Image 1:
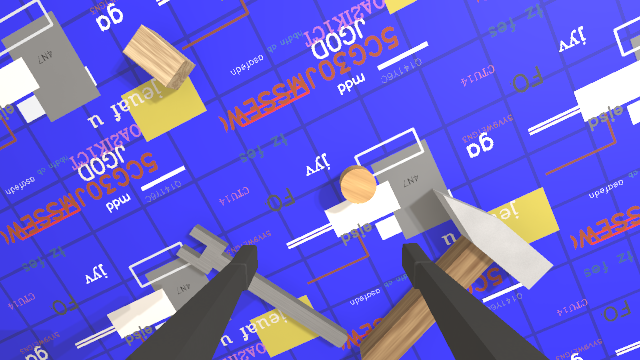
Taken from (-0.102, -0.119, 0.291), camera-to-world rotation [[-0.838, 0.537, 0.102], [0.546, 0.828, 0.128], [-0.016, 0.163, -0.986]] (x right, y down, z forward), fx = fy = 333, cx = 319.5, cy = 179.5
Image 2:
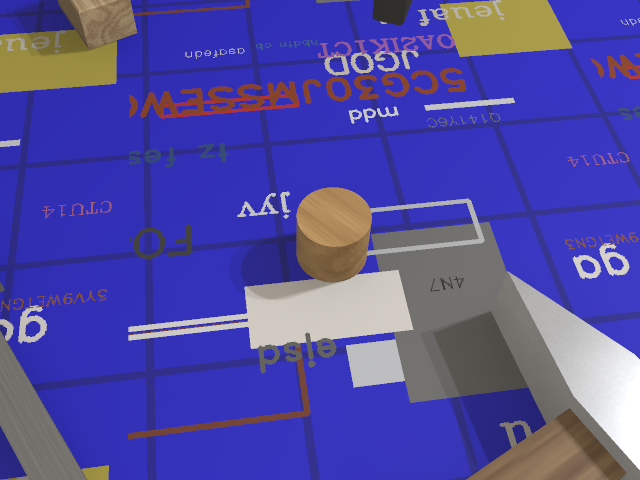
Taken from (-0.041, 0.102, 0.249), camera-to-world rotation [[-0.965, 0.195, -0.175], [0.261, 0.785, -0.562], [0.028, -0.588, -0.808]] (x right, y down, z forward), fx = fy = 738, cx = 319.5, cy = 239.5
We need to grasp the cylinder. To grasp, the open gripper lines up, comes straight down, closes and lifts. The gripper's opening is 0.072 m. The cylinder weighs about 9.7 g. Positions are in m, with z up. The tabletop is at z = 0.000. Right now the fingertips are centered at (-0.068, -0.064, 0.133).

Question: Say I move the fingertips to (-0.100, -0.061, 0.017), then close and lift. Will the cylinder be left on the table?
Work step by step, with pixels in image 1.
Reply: Open fingertips: (318, 185) and (404, 183)
Their height above the table: 0.017 m
Way in: clear.
The fingers overlap it by 0.008 m from their tips.
Width at the pads: 0.028 m
Once gripped, the pads press on it head-on.
Weight: about 9.7 g
Center of mass: (357, 183), 0.000 m horizontally from the middle of where it's gripped
The pads can hold that.
Answer: No.

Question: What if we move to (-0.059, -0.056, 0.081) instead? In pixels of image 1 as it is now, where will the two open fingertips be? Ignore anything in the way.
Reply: (268, 242) and (377, 240)

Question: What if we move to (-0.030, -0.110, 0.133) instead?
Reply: (143, 222) and (287, 220)

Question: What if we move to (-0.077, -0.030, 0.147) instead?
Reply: (308, 314) and (462, 313)

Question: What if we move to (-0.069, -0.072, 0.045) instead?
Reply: (275, 202) and (370, 201)

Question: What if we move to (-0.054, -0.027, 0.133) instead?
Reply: (275, 327) and (414, 326)

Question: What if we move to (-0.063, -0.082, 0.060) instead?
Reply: (258, 199) and (359, 198)

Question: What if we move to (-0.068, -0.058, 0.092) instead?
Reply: (275, 238) and (391, 236)

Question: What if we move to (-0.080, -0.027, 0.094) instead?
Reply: (319, 269) and (434, 268)
